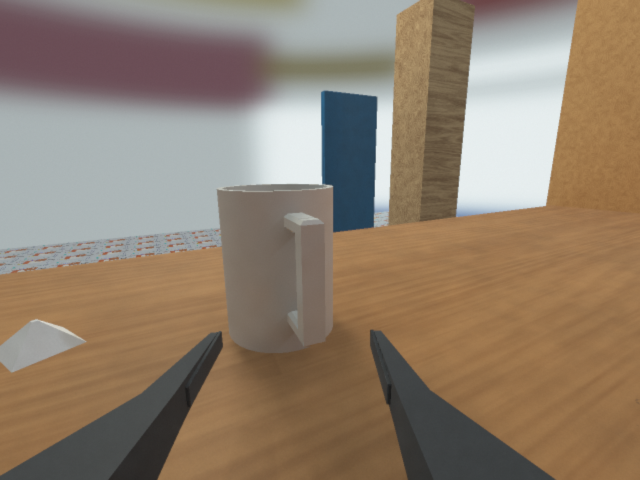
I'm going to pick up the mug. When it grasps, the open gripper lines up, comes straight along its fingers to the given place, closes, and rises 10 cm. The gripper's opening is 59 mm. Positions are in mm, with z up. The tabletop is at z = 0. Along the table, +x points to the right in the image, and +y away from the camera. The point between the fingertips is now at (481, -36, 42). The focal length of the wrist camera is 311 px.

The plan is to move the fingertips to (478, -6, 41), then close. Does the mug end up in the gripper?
No.

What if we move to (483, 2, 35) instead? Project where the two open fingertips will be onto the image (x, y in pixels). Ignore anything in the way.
(250, 311) and (363, 310)

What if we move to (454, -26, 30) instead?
(171, 352) and (305, 350)

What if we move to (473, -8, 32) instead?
(225, 327) and (344, 326)
